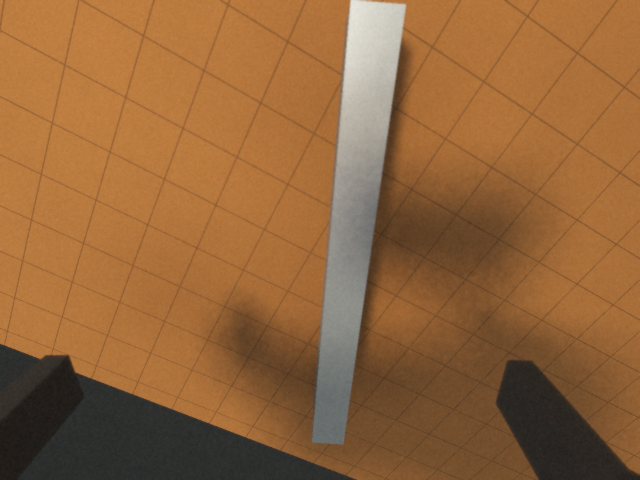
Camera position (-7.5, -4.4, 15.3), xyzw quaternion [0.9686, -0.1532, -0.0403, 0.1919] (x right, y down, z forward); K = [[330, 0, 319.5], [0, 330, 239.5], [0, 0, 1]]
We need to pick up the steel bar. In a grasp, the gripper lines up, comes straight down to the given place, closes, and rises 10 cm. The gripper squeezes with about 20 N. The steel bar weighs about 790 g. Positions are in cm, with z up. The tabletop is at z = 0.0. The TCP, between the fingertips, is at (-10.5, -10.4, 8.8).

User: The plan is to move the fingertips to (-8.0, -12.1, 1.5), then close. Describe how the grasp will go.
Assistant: It's held firmly, and lifts cleanly.

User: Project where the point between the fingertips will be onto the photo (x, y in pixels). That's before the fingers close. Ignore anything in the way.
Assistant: (364, 274)

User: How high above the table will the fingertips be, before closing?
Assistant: 1.5 cm

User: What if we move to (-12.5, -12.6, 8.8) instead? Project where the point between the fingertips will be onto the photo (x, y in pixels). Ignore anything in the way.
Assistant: (246, 452)

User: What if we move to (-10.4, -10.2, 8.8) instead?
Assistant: (284, 375)
